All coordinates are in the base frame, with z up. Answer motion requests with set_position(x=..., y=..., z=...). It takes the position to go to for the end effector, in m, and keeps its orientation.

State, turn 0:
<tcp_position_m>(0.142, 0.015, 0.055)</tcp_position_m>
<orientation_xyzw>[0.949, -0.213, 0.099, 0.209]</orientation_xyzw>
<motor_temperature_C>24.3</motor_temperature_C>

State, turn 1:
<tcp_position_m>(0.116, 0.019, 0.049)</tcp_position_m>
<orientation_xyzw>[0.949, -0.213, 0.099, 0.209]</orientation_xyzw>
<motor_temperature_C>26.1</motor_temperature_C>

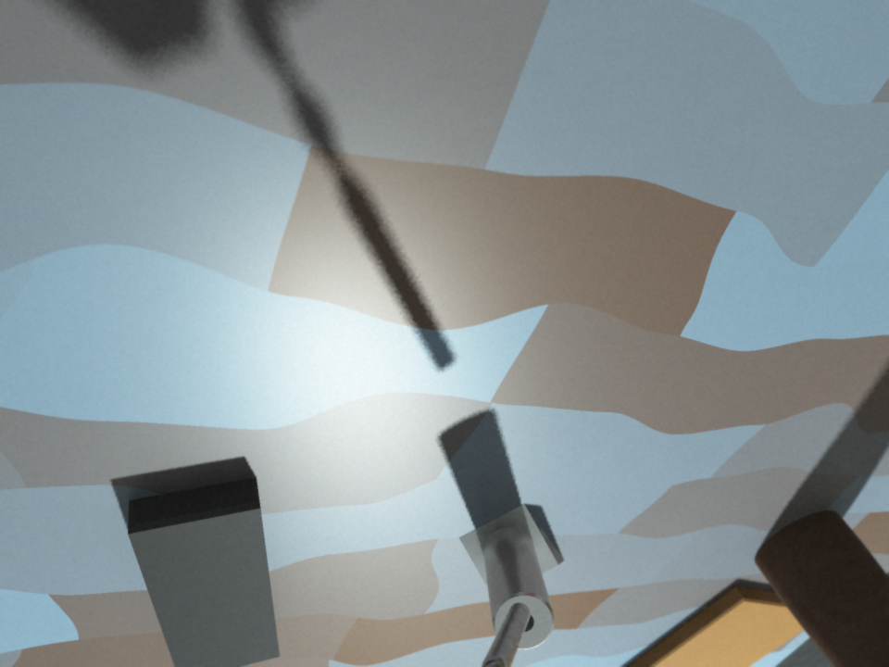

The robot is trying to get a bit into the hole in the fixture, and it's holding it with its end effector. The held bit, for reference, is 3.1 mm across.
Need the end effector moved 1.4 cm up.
set_position(x=0.116, y=0.019, z=0.063)
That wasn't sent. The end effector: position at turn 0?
(0.142, 0.015, 0.055)
